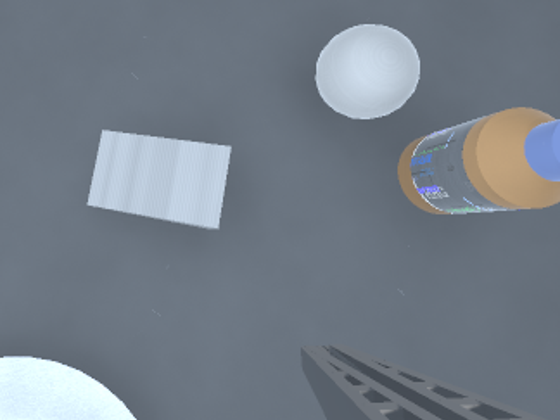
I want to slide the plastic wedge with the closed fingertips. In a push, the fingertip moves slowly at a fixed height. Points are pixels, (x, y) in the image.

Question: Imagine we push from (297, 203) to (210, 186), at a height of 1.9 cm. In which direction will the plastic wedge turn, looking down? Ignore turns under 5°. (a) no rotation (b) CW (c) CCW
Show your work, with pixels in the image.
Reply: In the image, it goes mostly left.
The center of mass is at (173, 180).
The push's line passes through the center of mass.
Pushing left, through the center of mass, slides it with almost no turn.
Answer: a
